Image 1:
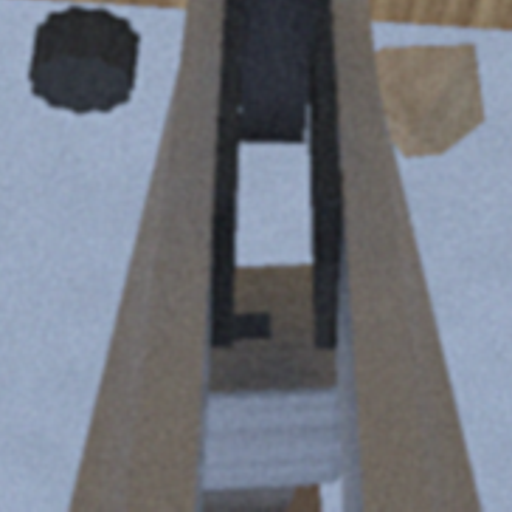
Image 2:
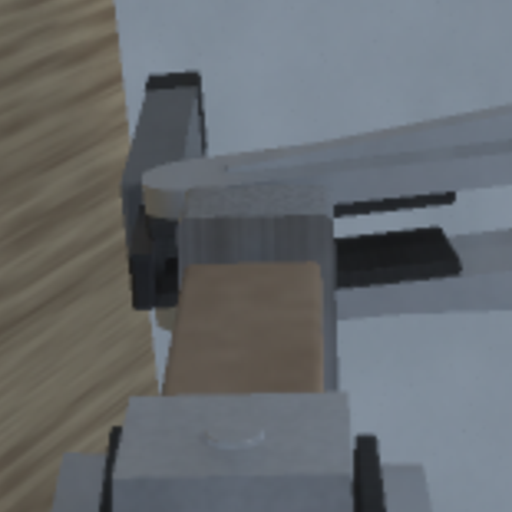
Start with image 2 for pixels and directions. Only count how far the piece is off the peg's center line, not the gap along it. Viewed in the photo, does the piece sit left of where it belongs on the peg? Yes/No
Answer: No
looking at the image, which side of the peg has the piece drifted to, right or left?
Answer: right
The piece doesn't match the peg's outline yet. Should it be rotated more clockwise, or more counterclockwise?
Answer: It should be rotated more counterclockwise.
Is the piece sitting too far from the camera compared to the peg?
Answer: No
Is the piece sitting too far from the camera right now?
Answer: No
